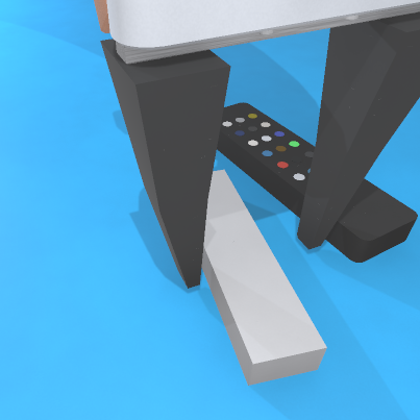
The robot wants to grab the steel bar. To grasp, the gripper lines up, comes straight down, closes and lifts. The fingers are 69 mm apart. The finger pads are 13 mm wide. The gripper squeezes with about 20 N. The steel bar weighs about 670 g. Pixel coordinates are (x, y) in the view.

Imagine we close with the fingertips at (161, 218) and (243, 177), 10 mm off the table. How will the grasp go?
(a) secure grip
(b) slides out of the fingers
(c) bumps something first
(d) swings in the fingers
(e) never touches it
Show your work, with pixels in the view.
Way in: clear.
The fingers overlap it by 9 mm from their tips.
Width at the pads: 41 mm
Once gripped, the pads press on it about 10° from head-on.
Weight: about 670 g
Center of mass: (233, 256), 55 mm horizontally from the middle of where it's gripped
That's more twist than the pads can resist.
Answer: d
